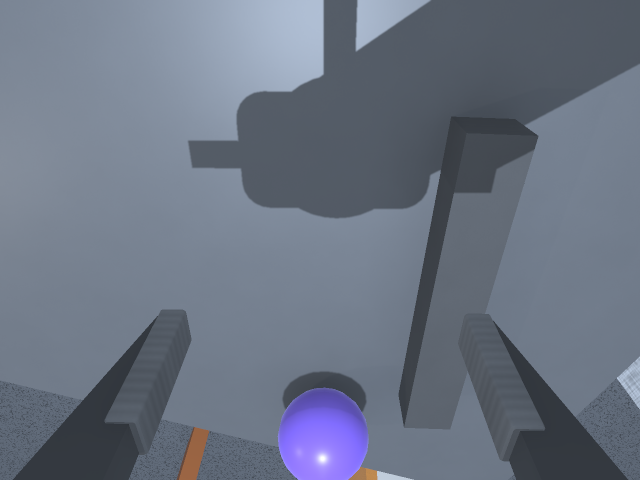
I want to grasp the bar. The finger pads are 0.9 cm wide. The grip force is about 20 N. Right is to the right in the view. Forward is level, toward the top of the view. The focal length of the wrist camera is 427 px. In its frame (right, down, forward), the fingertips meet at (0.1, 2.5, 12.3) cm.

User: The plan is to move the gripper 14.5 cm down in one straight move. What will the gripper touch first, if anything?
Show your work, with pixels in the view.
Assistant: Path of the gripper's tip: (324, 327) to (326, 154)
Height above the table: 13.4 cm to -1.1 cm
After 13.5 cm, a finger hits the table at (407, 171).
Answer: The table
